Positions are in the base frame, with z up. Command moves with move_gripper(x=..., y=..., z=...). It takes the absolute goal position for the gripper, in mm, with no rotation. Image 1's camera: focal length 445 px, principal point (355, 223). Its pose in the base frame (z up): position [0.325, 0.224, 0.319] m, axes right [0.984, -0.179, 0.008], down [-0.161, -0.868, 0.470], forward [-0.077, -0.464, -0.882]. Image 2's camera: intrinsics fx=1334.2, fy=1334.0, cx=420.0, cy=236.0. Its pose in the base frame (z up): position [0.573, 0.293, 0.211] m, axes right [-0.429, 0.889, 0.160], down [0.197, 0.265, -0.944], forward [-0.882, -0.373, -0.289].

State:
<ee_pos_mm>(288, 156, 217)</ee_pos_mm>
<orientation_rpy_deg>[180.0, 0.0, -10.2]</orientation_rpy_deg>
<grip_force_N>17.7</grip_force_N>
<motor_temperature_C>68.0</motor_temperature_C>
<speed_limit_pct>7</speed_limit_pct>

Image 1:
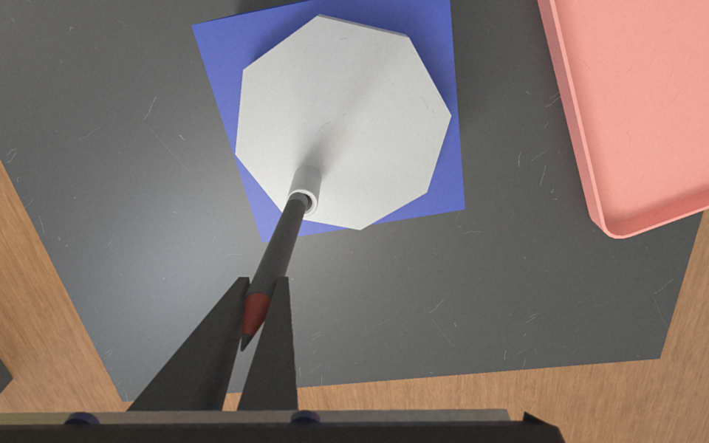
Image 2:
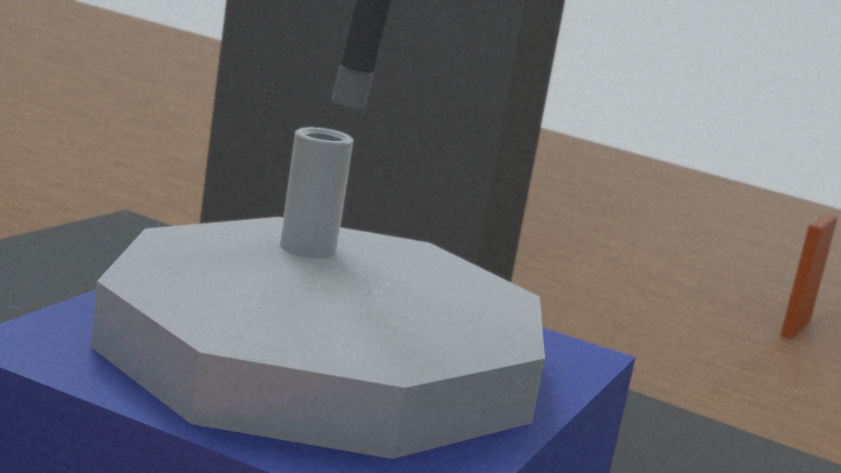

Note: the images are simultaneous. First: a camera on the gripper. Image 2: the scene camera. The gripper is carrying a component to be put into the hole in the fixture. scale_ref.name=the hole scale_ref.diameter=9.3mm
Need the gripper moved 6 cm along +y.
move_gripper(x=288, y=216, z=217)
